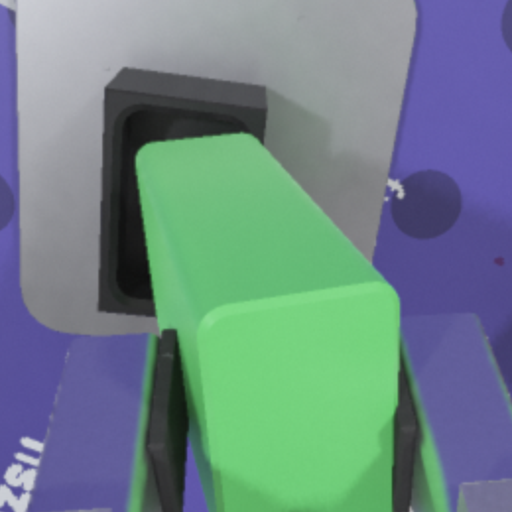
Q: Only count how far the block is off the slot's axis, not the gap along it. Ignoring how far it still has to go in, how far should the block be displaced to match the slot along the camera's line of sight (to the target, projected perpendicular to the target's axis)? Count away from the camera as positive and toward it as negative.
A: +1.5 mm
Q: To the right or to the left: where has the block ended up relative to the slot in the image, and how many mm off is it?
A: To the right, 5.6 mm
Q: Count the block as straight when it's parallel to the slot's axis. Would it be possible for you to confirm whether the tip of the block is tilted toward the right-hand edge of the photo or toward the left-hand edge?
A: It is tilted toward the left-hand edge.
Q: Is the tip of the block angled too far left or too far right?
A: Too far left
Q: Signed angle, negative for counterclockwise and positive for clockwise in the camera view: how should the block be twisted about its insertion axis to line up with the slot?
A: 10.4°
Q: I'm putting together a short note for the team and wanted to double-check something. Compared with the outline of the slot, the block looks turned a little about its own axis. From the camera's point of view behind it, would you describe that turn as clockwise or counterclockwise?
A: Counterclockwise
